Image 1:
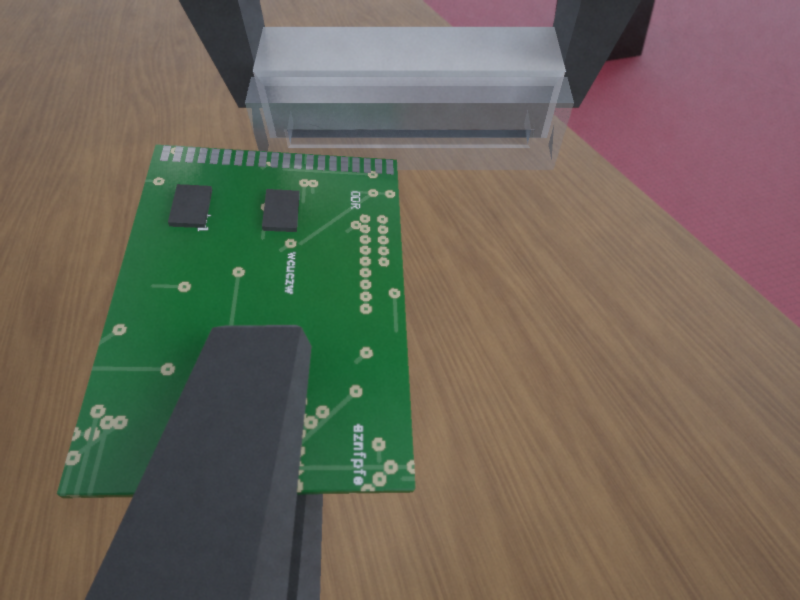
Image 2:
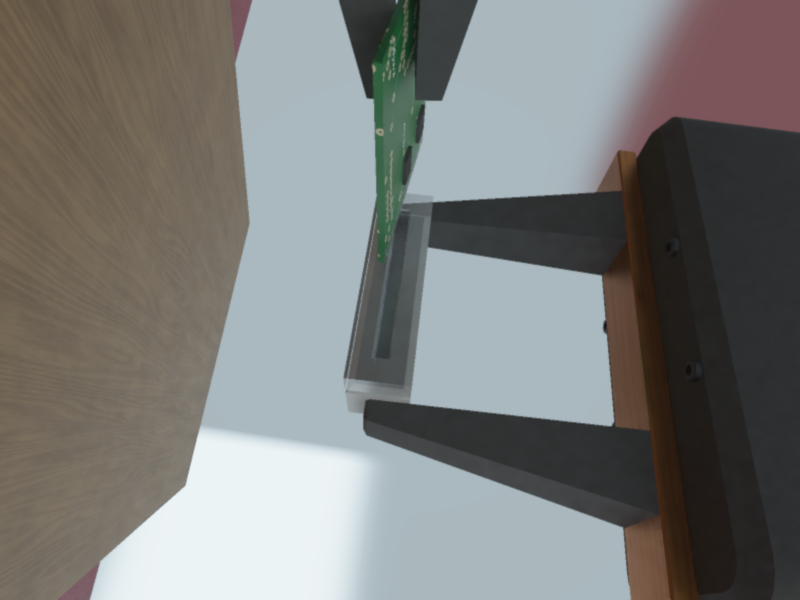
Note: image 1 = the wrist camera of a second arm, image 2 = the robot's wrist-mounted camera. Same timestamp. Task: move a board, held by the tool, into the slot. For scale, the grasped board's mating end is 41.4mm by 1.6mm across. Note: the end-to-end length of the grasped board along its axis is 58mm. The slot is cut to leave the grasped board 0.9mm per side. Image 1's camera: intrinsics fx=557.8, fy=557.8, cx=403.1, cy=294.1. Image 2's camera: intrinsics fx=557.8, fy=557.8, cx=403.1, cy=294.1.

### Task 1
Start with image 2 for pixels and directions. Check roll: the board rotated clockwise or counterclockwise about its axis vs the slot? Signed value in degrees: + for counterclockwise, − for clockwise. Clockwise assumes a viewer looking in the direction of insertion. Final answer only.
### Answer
-7
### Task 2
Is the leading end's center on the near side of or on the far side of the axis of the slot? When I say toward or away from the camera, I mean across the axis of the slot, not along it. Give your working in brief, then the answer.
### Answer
Image 2: leading end at [401, 197], slot at [393, 277]
Image 1: leading end at [280, 154], slot at [409, 138]
Let g be the gap along the axis, d the offset away from image 2's camera, and s the offset to the right in image 2
s ≈ 1.4 mm
In image 2 it looks 21.0 mm out along the axis: 0.54 g + 0.84 d - 0.01 s = 21.0
In image 1 it looks -22.8 mm across the axis (right is positive): -1.0 d - 0.07 s = -22.8
Solving: g = 3.6 mm, d = 22.7 mm
Answer: far side
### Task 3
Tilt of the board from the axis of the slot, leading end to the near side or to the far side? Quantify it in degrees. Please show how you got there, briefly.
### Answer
Leading end at [401, 197]
50 mm back along its center line: [407, 24]
If it were straight, that would be at [410, 16]
The difference has a component of 7.5 px to the near side
At about 3.29 px/mm, that's 7.5 / 3.29 = 2.3 mm
Its tail end leans asin(2.3 / 50) = 3° that way, so its leading end points to the far side
Answer: 3° to the far side
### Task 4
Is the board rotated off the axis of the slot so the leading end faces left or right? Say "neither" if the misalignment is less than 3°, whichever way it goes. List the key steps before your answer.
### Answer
Leading end at [401, 197]
50 mm back along its center line: [407, 24]
If it were straight, that would be at [410, 16]
The difference has a component of 2.0 px left
At about 5.46 px/mm, that's 2.0 / 5.46 = 0.4 mm
Its tail end leans asin(0.4 / 50) = 0° that way
Answer: neither
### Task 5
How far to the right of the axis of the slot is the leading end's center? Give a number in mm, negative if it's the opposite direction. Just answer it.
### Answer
+1.4
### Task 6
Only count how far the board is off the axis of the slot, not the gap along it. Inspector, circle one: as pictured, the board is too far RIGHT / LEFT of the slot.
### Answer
Right
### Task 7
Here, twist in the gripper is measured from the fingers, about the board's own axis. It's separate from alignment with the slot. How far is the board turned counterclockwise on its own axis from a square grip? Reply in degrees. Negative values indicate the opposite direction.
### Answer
-13
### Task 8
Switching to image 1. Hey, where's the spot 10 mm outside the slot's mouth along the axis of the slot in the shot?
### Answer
[409, 179]
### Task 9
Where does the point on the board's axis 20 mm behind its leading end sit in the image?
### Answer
[270, 244]
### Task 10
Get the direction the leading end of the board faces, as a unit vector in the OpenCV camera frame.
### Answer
[-0.05, -0.84, 0.54]
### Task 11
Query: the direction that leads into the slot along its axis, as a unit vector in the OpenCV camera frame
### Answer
[0.00, -0.84, 0.55]
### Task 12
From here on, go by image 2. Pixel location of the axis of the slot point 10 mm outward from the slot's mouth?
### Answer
[393, 254]
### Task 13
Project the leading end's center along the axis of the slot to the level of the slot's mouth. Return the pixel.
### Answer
[401, 206]
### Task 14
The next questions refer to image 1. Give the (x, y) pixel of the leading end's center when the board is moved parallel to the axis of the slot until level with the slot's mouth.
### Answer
[282, 141]
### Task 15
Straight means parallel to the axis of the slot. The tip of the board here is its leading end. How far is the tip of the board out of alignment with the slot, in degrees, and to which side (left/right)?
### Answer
3 degrees, left
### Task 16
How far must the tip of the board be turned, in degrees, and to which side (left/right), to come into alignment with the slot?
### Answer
3 degrees, right
